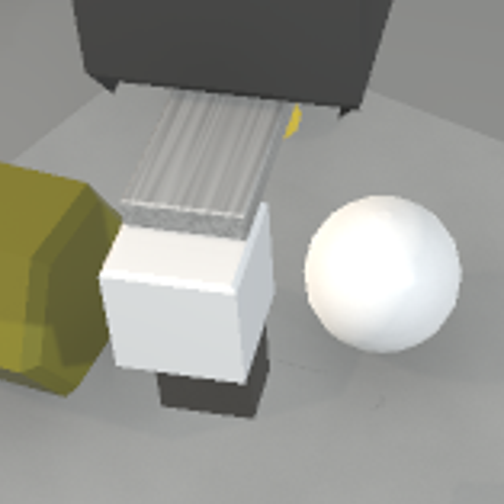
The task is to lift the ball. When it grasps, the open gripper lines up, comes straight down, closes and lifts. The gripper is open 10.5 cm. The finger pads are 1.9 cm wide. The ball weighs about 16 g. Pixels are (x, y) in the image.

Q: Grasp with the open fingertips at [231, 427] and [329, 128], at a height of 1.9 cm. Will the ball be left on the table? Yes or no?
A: Yes
